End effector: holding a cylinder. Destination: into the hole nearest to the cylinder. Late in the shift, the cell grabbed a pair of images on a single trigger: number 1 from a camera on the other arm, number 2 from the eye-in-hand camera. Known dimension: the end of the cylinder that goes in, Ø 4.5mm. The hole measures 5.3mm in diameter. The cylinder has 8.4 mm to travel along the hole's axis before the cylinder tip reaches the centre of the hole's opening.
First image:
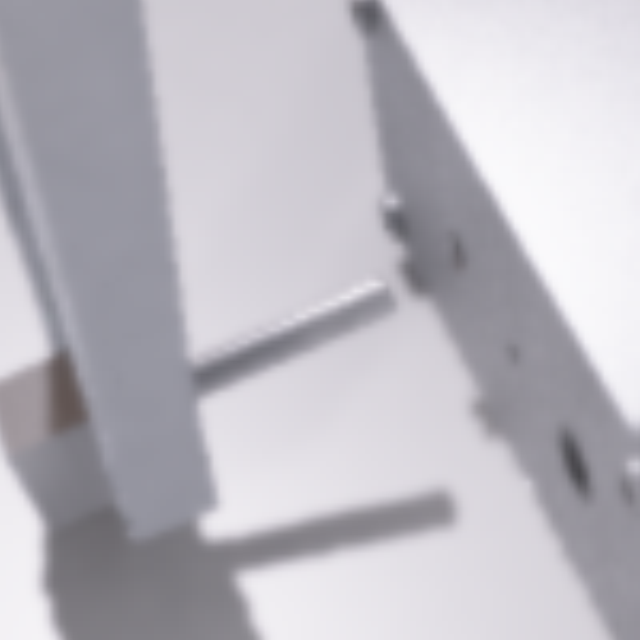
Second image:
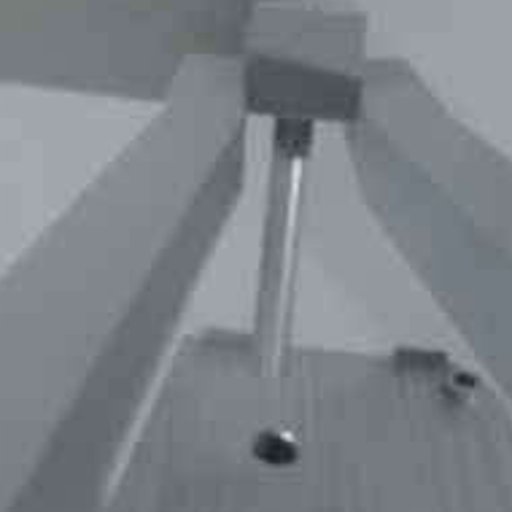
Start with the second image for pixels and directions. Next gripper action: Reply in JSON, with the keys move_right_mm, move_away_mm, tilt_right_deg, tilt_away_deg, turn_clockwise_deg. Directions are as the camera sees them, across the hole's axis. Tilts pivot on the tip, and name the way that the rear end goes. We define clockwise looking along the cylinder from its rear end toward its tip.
{"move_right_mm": 1.9, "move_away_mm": -1.2, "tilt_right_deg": 0, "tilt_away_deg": -9, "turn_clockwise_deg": 0}
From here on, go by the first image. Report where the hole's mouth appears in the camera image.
[456, 251]
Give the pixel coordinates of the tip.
[390, 292]
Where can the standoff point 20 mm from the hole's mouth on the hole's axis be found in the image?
[282, 305]
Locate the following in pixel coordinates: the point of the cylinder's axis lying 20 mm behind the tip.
[221, 367]
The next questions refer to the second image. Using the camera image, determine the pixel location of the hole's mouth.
[275, 447]
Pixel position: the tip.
[267, 375]
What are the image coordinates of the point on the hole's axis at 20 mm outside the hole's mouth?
[293, 294]
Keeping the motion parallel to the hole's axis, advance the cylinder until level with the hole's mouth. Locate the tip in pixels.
[260, 438]
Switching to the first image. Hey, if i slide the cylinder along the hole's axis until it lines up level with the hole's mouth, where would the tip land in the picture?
[463, 270]
